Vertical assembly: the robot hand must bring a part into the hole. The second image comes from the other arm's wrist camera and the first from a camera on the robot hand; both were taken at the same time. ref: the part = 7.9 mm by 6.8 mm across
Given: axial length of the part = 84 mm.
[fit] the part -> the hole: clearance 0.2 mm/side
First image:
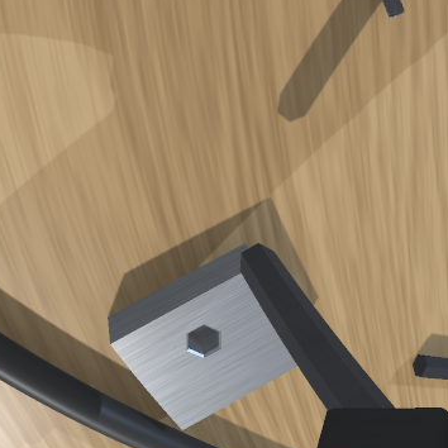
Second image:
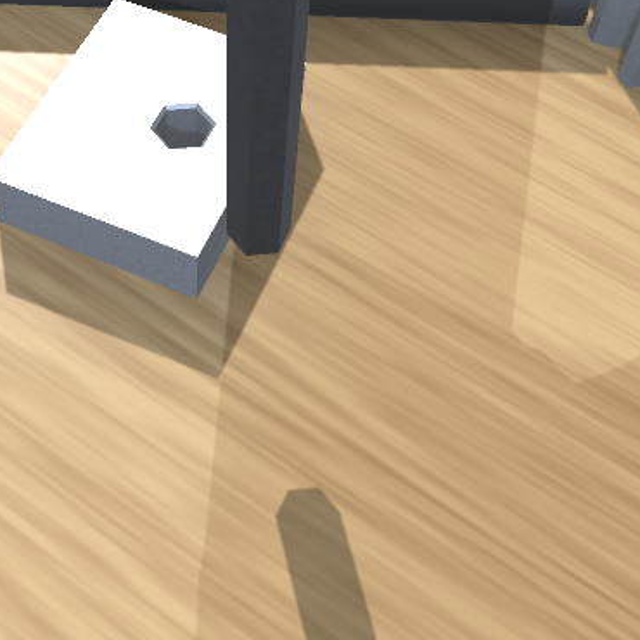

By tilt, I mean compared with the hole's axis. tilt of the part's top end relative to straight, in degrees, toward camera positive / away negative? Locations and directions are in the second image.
+3°
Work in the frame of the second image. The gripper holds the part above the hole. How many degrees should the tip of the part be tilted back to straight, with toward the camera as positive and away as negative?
+3°
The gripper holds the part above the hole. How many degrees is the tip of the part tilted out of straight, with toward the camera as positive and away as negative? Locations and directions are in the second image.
-3°
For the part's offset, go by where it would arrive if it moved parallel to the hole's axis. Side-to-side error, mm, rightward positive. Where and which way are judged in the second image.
10.4 mm
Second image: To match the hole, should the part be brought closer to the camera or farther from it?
Farther
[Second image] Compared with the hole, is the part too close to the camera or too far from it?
Too close
